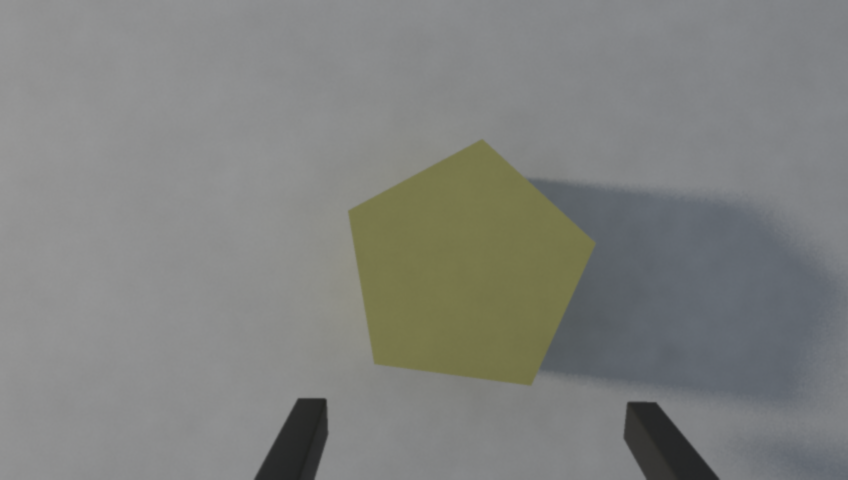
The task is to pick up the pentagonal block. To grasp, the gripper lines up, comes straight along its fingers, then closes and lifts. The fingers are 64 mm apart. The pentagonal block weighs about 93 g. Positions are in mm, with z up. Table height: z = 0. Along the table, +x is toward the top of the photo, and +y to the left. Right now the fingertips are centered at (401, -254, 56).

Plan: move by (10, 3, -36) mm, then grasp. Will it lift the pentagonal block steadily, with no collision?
Yes
